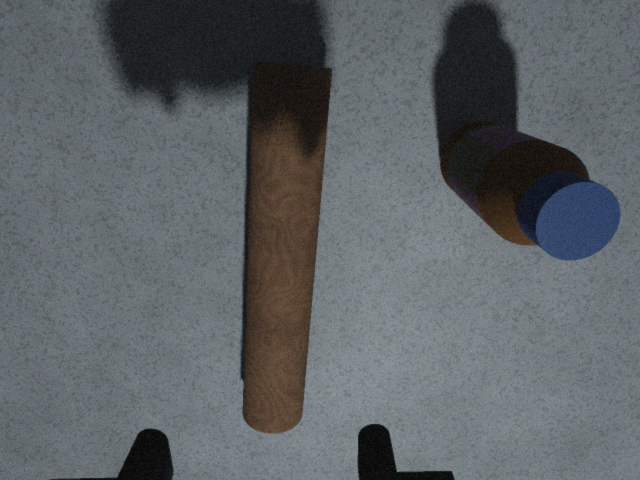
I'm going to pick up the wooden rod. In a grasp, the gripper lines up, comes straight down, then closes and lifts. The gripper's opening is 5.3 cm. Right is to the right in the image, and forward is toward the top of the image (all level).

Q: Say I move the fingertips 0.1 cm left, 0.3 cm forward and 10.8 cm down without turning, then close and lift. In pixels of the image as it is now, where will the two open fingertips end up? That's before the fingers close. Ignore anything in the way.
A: (232, 279) and (339, 277)

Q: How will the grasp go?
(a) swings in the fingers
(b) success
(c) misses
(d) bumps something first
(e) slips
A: c

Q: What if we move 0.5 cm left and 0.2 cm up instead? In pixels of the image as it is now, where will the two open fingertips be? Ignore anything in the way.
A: (152, 458) and (340, 454)

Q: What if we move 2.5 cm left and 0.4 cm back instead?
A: (87, 463) and (271, 459)
